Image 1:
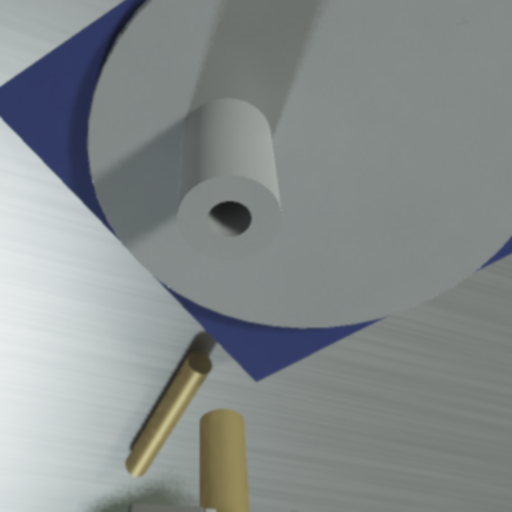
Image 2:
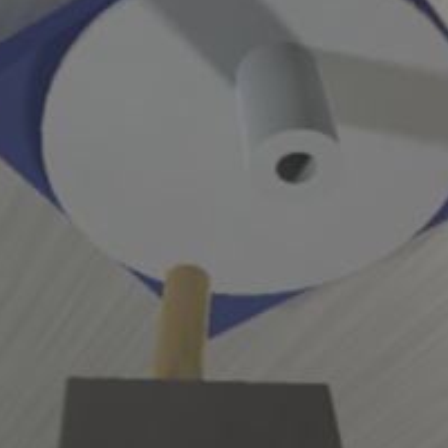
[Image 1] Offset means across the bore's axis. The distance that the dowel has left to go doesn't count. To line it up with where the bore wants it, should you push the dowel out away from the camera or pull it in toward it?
Pull in
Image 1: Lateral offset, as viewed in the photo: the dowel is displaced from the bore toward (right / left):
Left
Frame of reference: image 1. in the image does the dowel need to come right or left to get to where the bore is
right
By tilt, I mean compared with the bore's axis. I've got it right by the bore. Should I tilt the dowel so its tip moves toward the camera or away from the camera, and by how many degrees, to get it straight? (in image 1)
Tip away from the camera, 7.0°
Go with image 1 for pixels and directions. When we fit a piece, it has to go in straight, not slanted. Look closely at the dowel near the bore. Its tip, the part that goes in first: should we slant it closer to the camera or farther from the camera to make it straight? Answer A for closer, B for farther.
B
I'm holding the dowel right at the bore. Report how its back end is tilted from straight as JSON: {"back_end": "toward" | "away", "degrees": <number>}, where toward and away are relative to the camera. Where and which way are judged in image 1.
{"back_end": "away", "degrees": 7.0}
